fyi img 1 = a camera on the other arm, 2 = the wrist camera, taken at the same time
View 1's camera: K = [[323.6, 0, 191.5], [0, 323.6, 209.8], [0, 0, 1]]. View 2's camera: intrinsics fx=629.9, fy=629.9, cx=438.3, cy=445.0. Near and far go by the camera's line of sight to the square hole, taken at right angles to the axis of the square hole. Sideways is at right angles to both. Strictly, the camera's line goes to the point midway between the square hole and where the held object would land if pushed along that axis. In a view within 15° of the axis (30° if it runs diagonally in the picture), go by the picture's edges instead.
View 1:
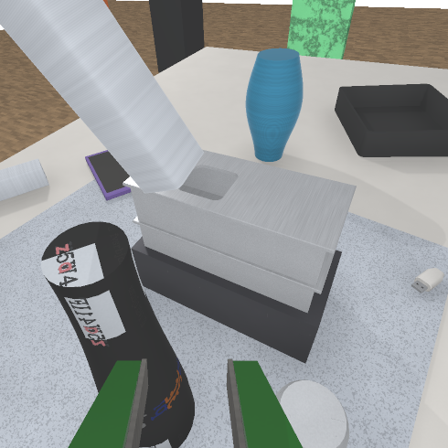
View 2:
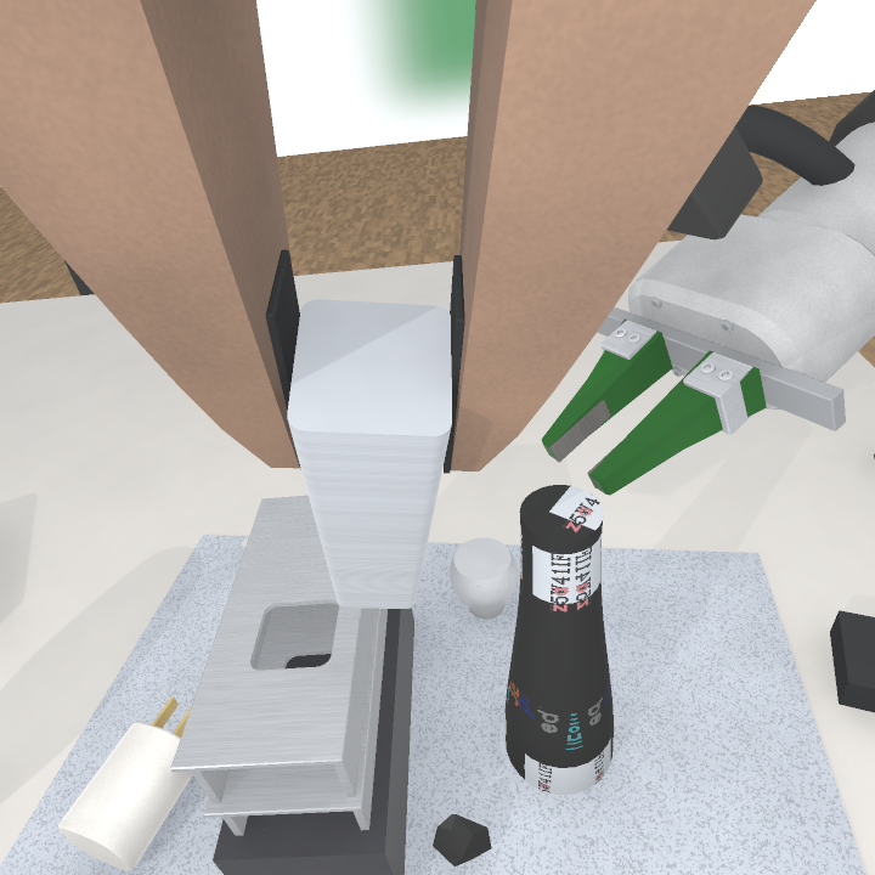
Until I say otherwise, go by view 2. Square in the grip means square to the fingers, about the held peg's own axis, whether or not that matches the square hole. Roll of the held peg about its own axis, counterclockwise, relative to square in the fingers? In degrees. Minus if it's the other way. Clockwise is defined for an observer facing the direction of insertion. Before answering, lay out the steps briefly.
Across its lower end, its midline runs from (339, 568) to (416, 570)
Square in the fingers, that would run from (339, 568) to (416, 570)
So it's rolled about 0°
Final answer: 0
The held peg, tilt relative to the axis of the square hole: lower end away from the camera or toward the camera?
Away
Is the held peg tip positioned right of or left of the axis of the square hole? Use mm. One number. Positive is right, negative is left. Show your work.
Lower end at (377, 569), square hole at (296, 633)
Gap along the axis ≈ 28.7 mm
Pushed straight in, it lands at (391, 624)
Its miss has a component of 93.5 px right
Scale that way ≈ 2.87 px/mm
Offset = 93.5 / 2.87 = 32.6 mm
Final answer: 32.6
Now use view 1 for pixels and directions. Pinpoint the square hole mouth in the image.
(208, 181)
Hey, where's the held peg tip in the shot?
(173, 172)
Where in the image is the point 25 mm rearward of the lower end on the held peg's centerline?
(140, 128)
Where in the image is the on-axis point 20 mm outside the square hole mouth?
(206, 151)
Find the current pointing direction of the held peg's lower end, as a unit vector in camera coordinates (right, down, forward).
[0.53, 0.68, 0.51]
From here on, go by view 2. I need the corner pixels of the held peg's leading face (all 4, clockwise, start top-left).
(342, 532), (417, 534), (415, 609), (336, 607)
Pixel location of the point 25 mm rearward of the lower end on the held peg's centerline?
(377, 546)
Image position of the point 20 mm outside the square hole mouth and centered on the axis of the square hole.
(281, 597)
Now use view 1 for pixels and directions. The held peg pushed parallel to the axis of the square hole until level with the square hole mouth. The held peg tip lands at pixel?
(179, 217)
